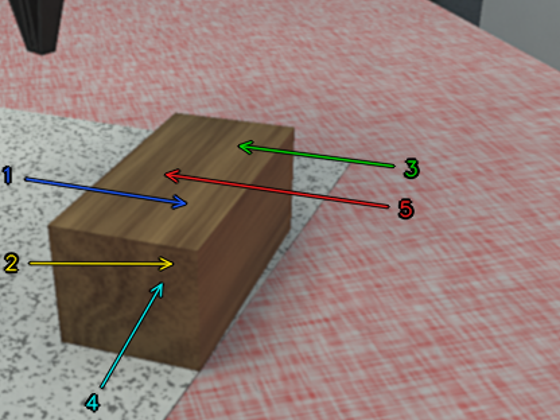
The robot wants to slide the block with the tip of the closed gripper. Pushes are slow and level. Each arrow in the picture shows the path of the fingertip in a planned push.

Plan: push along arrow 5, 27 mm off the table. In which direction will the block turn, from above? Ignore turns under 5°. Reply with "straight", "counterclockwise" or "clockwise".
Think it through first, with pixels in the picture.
The push goes from (387, 206) to (166, 174).
In the picture, it goes mostly left.
The center of mass is at (186, 226). Projected to the push's height, it's at (185, 213).
The push's line passes above the center of mass.
Pushing left, above the center of mass, turns it counterclockwise.
Answer: counterclockwise
